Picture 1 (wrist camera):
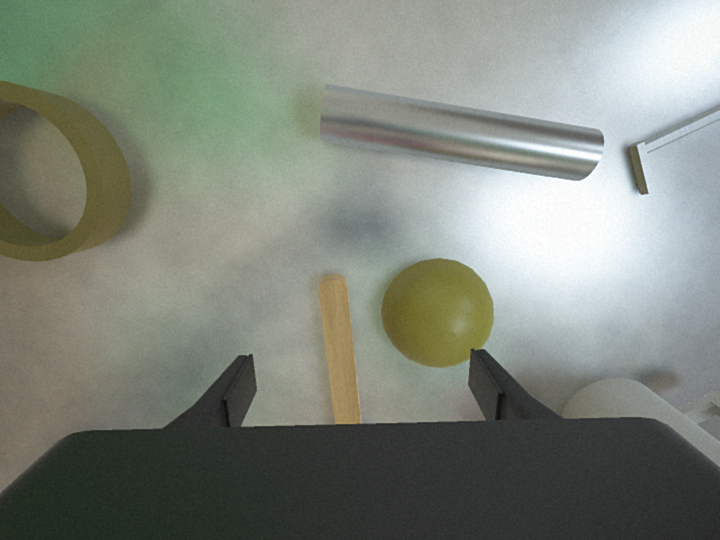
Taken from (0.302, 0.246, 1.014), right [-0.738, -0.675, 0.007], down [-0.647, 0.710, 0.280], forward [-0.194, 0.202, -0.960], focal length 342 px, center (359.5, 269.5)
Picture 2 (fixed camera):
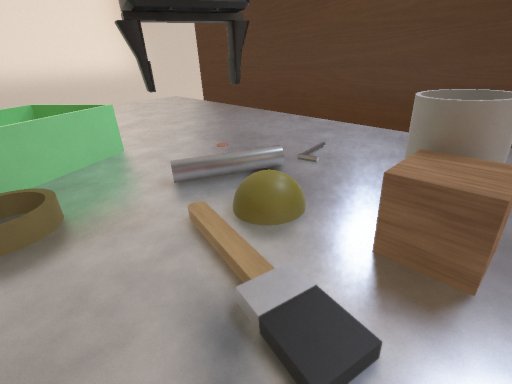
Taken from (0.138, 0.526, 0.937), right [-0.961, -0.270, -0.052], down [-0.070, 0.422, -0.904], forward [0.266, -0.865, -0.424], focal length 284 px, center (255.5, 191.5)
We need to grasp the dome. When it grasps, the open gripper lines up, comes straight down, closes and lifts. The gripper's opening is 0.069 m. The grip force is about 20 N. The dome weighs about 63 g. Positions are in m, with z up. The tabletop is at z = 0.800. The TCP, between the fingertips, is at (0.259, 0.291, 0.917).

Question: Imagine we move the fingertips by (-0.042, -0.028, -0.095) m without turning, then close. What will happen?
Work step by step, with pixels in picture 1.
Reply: Open fingertips: (385, 293) and (500, 290)
Their height above the table: 0.022 m
Way in: clear.
The fingers overlap it by 0.012 m from their tips.
They meet a corner or a slope.
That's too steep for friction to hold.
Answer: It slips out of the fingers as they lift.

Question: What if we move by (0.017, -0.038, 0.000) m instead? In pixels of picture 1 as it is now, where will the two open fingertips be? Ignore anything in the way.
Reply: (288, 251) and (526, 245)

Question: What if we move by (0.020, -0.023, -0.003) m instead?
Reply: (251, 279) and (477, 273)

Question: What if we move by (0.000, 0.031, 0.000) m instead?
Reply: (199, 431) and (402, 426)

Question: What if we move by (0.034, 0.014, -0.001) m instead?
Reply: (142, 334) and (361, 329)
